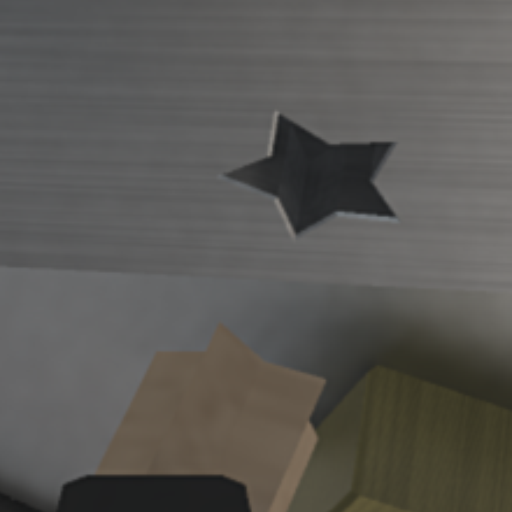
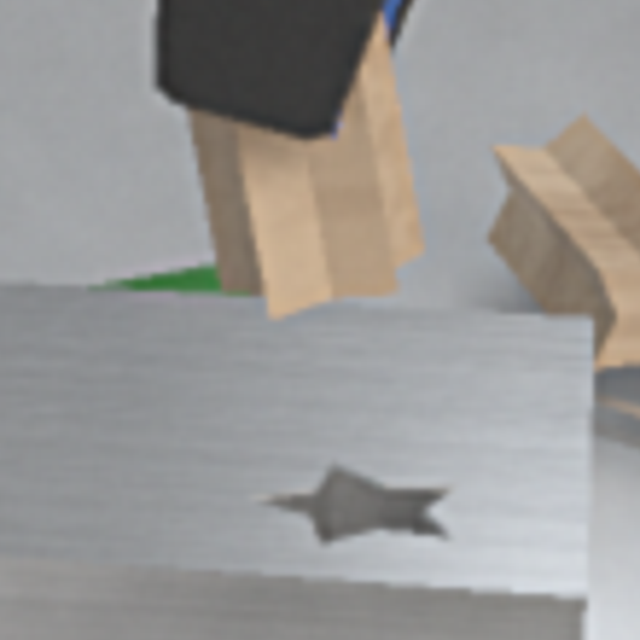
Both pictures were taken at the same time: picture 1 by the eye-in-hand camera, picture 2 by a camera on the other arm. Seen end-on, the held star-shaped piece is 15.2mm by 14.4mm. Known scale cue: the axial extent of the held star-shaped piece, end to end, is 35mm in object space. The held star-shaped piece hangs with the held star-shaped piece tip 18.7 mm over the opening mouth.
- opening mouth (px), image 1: (316, 180)
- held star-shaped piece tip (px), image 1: (247, 383)
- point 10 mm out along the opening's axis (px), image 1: (299, 276)
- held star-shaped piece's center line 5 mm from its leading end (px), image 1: (223, 433)
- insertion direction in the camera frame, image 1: [0.17, -0.87, 0.46]
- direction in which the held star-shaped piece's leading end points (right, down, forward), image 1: [0.38, -0.83, 0.41]
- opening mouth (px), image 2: (362, 505)
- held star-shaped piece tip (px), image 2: (326, 281)
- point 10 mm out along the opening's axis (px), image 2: (368, 381)
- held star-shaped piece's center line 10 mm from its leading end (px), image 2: (302, 151)
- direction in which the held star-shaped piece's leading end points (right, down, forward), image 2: [0.19, 0.92, 0.33]
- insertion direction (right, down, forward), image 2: [-0.03, 0.93, 0.38]
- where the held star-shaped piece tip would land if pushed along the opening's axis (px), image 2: (315, 517)
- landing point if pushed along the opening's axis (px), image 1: (280, 202)
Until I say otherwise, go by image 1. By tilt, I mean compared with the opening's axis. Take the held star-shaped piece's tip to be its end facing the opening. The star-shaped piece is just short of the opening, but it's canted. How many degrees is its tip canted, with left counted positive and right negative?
-13°
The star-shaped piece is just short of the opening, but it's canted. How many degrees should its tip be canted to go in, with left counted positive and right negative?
+13°
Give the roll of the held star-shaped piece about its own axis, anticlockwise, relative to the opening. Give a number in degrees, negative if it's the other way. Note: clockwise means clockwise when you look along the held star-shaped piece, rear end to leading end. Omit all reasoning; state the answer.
-9
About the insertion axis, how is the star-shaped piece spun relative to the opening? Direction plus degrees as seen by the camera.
CW 9°
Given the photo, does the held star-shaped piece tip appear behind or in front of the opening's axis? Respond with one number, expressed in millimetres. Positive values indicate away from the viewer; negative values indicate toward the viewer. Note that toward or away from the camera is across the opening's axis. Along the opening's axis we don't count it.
3.7
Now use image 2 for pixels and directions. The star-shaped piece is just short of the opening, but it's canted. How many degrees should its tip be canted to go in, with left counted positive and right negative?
+13°
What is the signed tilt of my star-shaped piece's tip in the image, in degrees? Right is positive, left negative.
13°
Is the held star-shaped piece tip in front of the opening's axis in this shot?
yes
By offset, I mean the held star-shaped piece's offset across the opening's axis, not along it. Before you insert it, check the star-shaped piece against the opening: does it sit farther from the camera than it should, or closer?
Closer
